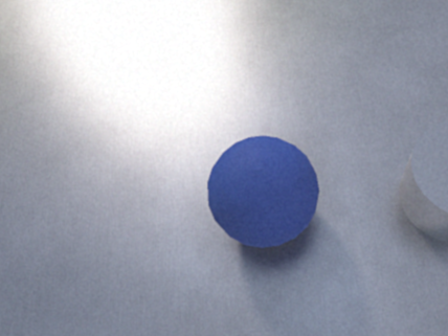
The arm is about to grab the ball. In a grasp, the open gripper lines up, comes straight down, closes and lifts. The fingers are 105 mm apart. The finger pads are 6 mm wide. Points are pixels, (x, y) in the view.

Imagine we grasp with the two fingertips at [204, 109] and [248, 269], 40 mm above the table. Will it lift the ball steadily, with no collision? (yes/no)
no
